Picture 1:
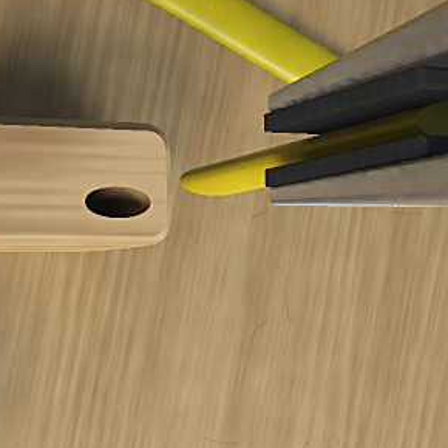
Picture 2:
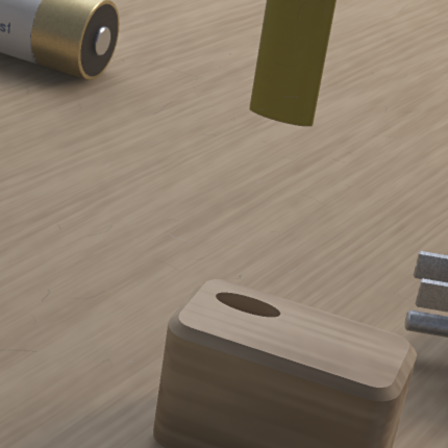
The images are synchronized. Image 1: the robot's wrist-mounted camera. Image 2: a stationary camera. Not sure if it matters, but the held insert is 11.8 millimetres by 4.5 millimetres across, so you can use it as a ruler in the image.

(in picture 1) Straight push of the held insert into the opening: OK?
Yes. It's lined up and straight, so slide it straight in.
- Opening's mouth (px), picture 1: (118, 202)
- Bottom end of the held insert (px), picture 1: (214, 181)
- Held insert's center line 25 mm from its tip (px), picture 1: (299, 160)
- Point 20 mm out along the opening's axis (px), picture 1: (163, 192)
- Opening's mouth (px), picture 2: (247, 304)
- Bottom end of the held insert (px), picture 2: (280, 116)
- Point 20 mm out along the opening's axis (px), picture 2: (264, 212)
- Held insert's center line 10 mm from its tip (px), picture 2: (290, 62)
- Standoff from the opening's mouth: 38.9 mm
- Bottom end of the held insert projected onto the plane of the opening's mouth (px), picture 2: (247, 304)
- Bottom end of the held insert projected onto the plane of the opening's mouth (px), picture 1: (118, 202)
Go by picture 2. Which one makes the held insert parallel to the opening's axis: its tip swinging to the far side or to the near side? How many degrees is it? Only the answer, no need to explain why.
1 degree to the near side
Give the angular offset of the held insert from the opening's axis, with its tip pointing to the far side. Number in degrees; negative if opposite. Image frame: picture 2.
1
